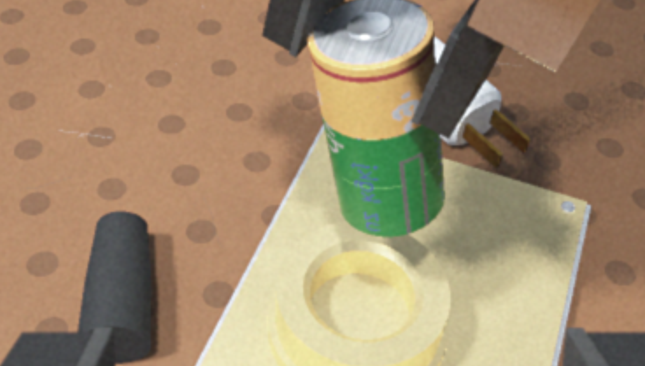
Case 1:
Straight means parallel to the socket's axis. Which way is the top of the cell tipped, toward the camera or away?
away
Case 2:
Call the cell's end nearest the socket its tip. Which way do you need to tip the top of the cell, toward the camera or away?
toward
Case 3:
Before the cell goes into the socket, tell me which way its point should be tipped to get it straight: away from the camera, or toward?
Away
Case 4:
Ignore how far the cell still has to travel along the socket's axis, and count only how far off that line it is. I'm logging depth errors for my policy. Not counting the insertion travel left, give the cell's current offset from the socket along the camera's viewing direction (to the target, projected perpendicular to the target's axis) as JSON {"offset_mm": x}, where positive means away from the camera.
{"offset_mm": 8}
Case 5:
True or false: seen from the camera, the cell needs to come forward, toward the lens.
True
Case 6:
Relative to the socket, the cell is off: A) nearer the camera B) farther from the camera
B
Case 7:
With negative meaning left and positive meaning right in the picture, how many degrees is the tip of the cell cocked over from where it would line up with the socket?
12.3°
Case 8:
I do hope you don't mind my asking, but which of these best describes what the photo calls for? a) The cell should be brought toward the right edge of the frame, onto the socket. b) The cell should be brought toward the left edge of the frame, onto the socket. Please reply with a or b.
b
